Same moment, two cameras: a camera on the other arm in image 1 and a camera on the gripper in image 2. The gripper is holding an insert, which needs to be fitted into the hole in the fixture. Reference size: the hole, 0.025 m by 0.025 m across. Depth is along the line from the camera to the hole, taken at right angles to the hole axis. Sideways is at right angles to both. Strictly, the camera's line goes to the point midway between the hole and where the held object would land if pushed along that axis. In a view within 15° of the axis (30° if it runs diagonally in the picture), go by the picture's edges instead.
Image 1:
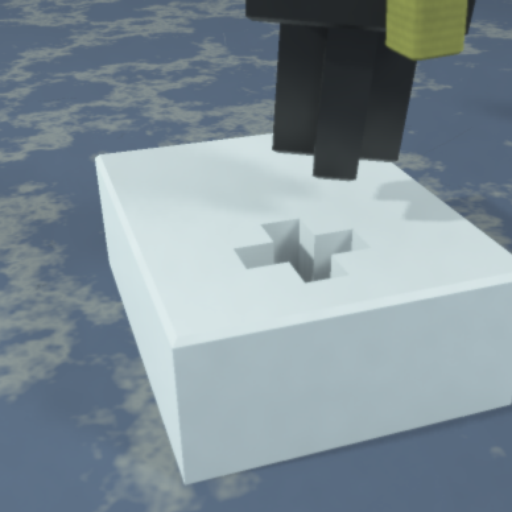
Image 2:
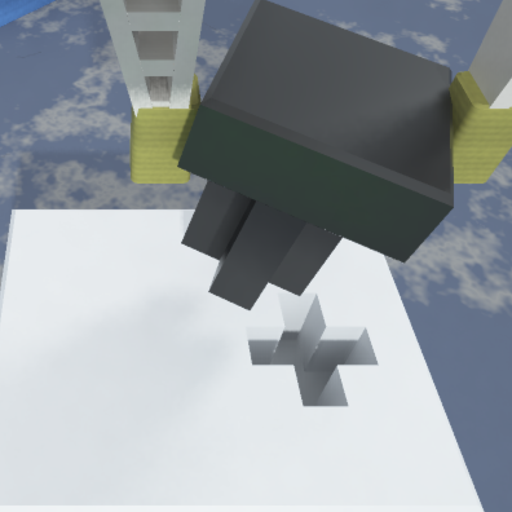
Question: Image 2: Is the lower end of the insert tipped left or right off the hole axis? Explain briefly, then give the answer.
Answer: Lower end at [242, 258]
30 mm back along its center line: [301, 152]
If it were straight, that would be at [270, 150]
The difference has a component of 29.4 px right
At about 6.21 px/mm, that's 29.4 / 6.21 = 4.7 mm
Its tail end leans asin(4.7 / 30) = 9° that way, so its lower end points left
=> Left
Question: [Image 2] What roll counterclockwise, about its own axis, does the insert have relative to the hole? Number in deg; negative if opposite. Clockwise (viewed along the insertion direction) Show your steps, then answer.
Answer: Across its lower end, its midline runs from [190, 235] to [295, 281]
Matched to the hole, that would run from [188, 252] to [294, 264]
So it's rolled about 23° clockwise
=> -23
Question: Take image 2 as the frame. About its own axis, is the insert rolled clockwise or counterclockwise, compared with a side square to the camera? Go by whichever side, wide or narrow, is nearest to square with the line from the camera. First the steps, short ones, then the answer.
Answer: Across its lower end, its midline runs from [190, 235] to [295, 281]
Square to the camera, that would run from [193, 230] to [293, 287]
So it's rolled about 8° counterclockwise
=> Counterclockwise
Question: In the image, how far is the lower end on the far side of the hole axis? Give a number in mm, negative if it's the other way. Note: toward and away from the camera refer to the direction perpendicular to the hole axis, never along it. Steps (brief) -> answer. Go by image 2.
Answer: Image 2: lower end at [242, 258], hole at [310, 345]
Image 1: lower end at [334, 150], hole at [302, 248]
Let g be the gap along the axis, d the offset away from image 2's camera, and s the offset to the right in image 2
s ≈ -17.9 mm
In image 2 it looks 9.1 mm out along the axis: 0.55 g + 0.83 d + 0.1 s = 9.1
In image 1 it looks 19.7 mm out along the axis: 0.89 g - 0.04 d - 0.46 s = 19.7
Solving: g = 13.1 mm, d = 4.5 mm
=> 4.5
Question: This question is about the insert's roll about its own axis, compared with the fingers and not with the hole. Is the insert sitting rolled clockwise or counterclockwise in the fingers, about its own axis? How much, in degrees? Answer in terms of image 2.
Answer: Clockwise, 23°
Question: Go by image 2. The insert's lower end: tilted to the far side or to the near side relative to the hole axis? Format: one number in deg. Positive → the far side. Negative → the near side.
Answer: -5
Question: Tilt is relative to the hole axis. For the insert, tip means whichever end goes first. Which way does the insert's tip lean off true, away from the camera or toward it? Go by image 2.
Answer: Toward
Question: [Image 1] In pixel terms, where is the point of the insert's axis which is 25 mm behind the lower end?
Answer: [350, 25]
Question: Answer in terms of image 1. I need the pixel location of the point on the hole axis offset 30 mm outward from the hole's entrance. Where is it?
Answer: [305, 90]
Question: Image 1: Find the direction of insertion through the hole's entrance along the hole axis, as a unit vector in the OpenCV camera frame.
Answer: [0.01, 0.84, 0.54]
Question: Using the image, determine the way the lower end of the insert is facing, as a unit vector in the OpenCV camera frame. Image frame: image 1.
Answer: [-0.05, 0.74, 0.68]
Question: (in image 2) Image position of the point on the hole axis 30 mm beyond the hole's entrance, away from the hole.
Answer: [352, 256]
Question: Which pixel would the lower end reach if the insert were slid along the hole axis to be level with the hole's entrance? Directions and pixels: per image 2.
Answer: [232, 294]
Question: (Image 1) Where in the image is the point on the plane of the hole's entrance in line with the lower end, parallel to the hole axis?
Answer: [331, 210]
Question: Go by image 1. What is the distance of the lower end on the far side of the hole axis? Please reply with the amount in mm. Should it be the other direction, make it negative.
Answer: 17.6
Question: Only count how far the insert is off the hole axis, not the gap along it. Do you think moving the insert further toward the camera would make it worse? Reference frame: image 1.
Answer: No
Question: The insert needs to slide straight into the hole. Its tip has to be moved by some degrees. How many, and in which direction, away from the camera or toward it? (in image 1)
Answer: 9 degrees, toward the camera.
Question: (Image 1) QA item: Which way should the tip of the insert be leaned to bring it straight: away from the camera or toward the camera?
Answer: The tip should be leaned 9° toward the camera.
